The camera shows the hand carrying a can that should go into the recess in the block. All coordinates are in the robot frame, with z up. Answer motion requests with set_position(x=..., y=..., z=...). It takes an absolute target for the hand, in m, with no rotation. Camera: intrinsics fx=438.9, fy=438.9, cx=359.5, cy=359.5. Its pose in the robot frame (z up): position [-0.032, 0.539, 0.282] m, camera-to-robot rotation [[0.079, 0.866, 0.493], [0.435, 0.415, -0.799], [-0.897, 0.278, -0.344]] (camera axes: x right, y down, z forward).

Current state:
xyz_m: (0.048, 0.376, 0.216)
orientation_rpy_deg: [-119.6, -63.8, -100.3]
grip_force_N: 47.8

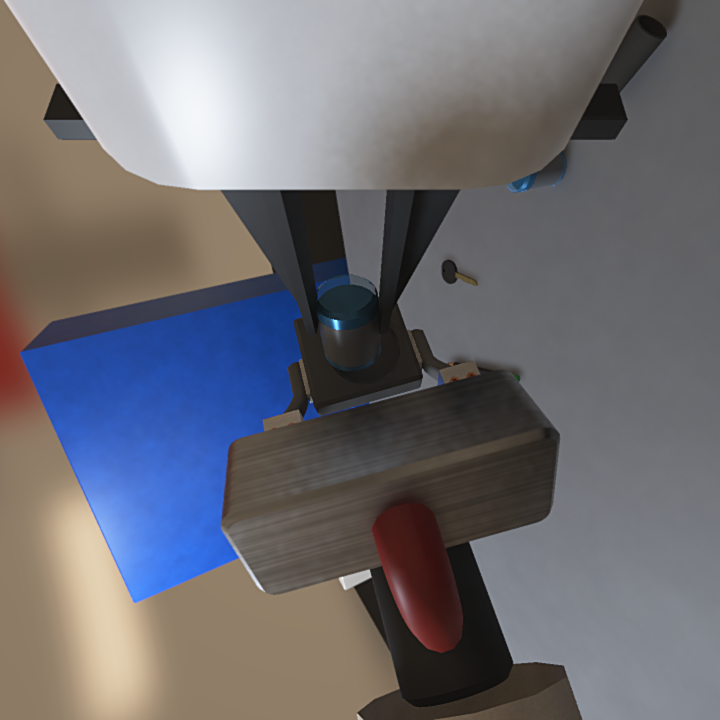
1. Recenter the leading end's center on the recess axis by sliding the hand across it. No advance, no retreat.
set_position(x=0.045, y=0.375, z=0.209)
